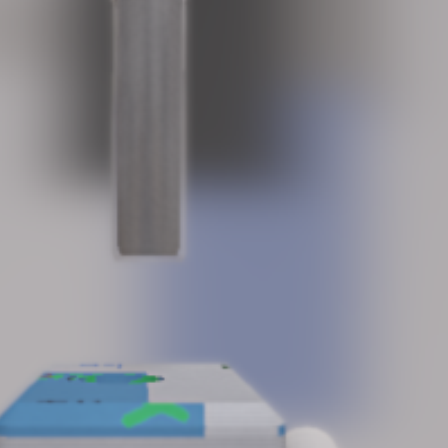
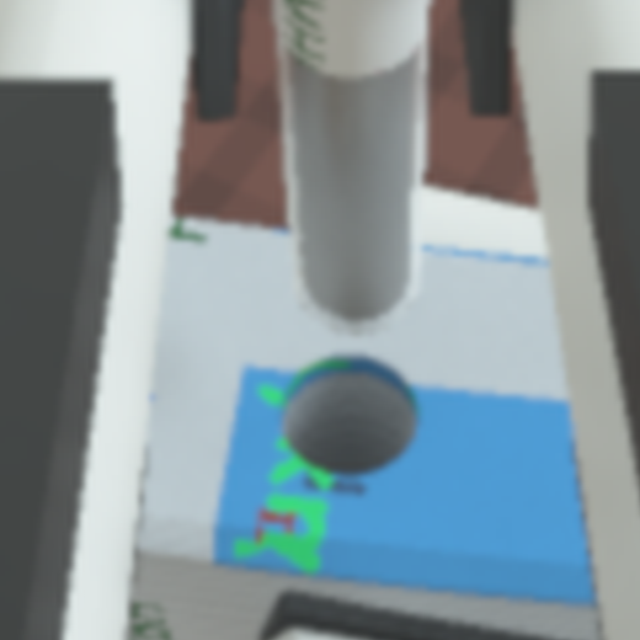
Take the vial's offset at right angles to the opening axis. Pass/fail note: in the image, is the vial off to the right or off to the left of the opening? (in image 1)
Off to the right
